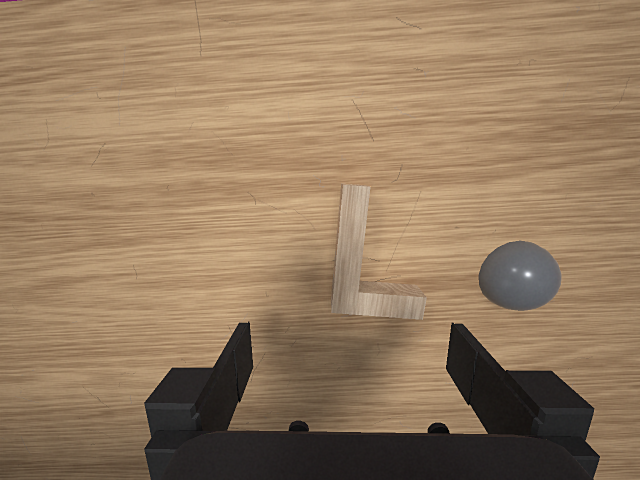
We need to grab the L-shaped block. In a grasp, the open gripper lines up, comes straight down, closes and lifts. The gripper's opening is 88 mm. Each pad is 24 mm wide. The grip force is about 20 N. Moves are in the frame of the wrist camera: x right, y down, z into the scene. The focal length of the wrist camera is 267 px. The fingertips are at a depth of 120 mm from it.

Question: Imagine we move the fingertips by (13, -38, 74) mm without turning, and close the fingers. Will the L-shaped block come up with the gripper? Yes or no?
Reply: Yes

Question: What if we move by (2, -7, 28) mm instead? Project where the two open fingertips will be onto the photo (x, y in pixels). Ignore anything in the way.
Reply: (267, 312) and (426, 313)

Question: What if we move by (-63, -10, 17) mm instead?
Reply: (138, 312) and (308, 312)

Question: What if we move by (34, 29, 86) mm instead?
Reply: (324, 338) and (438, 338)
